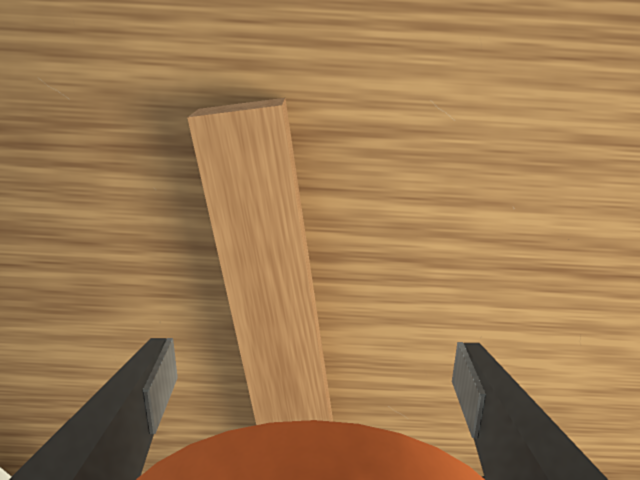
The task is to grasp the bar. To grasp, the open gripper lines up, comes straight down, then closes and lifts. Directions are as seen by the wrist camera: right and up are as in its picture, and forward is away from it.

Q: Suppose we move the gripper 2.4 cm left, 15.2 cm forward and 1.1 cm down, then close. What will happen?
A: It's held firmly, and lifts cleanly.
